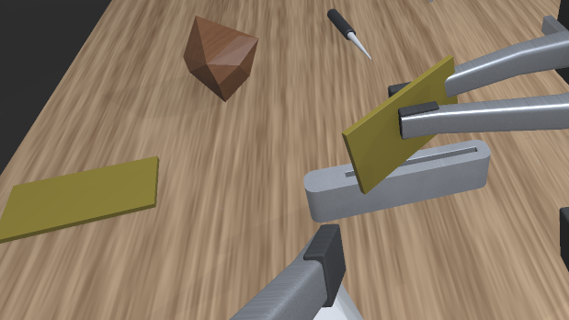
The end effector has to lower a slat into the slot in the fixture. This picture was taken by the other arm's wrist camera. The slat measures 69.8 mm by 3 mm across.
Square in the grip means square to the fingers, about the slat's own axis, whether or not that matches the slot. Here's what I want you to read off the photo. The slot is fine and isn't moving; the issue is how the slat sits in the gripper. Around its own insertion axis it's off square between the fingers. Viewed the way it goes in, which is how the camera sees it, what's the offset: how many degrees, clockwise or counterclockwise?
30.1 degrees counterclockwise

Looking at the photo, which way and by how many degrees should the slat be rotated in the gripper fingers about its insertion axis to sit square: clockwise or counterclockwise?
clockwise, 30.1°

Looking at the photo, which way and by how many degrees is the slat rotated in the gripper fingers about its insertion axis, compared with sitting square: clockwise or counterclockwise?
counterclockwise, 30.1°

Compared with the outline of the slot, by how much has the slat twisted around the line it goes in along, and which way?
Anticlockwise, 30.1°.

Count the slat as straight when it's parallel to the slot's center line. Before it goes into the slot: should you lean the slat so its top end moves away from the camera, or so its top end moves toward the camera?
away

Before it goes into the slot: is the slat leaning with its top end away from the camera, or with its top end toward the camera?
toward

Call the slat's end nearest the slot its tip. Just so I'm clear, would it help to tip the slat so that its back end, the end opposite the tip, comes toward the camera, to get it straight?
No

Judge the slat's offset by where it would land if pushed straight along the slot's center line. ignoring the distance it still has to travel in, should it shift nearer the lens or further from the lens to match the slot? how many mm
nearer the lens, 1.9 mm

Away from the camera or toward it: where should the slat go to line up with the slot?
Toward it

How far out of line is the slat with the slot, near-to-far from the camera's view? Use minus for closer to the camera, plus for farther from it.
+1.9 mm

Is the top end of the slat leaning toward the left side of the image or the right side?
Left side
